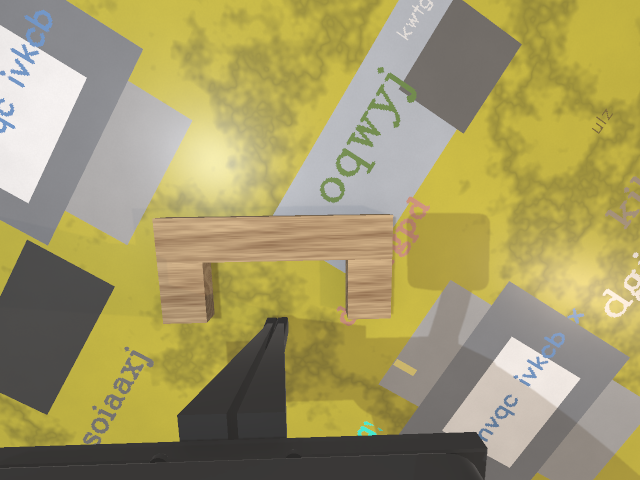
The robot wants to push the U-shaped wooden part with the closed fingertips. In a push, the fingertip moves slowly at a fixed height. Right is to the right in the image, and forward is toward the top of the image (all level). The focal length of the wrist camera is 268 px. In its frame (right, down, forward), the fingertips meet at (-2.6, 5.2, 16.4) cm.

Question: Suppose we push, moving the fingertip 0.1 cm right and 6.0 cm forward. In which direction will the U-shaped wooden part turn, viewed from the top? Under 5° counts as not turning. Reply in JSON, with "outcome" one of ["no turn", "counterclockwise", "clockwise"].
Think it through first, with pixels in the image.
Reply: The push goes from (277, 325) to (277, 227).
In the image, it goes mostly up.
The center of mass is at (277, 255).
The push's line passes through the center of mass.
Pushing up, through the center of mass, slides it with almost no turn.
Answer: {"outcome": "no turn"}
